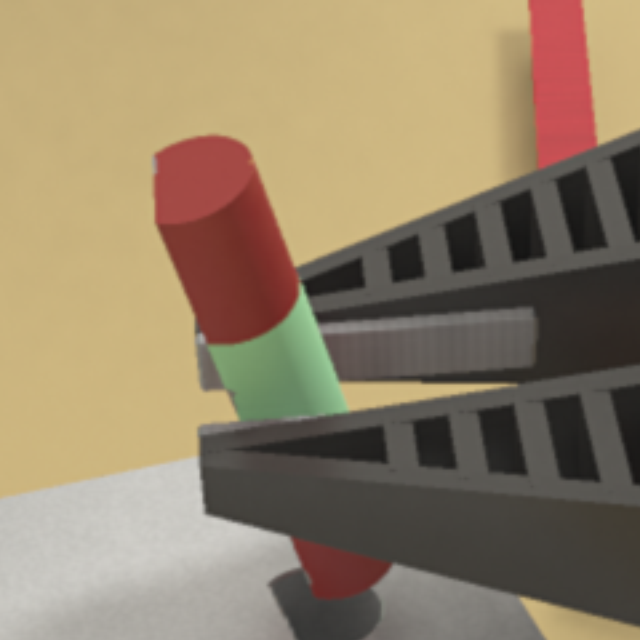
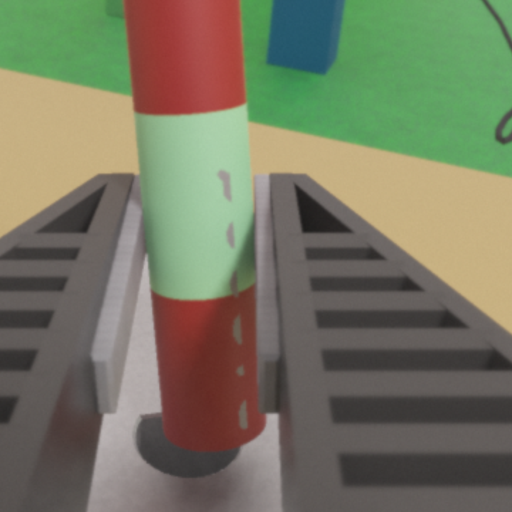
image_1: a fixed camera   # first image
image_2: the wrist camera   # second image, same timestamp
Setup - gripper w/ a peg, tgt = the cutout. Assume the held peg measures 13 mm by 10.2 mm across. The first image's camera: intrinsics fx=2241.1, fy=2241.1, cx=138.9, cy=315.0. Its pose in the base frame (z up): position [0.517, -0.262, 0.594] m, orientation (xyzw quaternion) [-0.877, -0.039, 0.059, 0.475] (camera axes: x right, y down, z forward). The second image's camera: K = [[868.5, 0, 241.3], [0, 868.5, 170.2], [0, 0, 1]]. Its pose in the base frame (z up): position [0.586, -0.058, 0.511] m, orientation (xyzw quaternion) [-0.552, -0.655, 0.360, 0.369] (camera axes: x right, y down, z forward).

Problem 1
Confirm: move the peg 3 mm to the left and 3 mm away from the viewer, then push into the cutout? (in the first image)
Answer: No. That move goes the wrong way. Swing the peg's rear end 14 degrees to the right and 9 degrees away from the viewer, pivoting on its tip. Twist it 15 degrees anticlockwise, as seen from its rear end. Move the peg 3 mm to the left and 3 mm toward the viewer. Then slide it straight in.
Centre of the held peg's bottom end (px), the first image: (342, 554)
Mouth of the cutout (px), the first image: (320, 606)
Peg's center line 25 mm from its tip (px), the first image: (281, 403)
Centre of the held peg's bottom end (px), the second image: (215, 423)
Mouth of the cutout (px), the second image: (188, 434)
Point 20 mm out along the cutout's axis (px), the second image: (198, 311)
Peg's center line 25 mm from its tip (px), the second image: (200, 233)
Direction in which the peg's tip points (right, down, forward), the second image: [0.06, 0.97, 0.23]
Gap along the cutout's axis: 5 mm
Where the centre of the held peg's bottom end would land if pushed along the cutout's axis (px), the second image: (212, 451)
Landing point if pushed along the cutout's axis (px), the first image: (342, 587)
